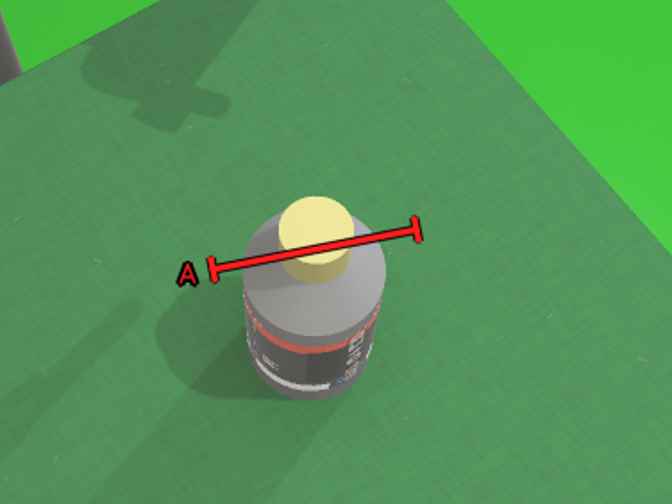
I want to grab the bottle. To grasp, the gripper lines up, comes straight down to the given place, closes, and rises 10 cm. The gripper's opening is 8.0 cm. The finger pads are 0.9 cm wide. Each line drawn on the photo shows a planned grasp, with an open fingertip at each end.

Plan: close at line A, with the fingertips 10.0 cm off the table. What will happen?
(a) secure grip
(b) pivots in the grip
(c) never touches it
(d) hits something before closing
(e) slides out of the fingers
a
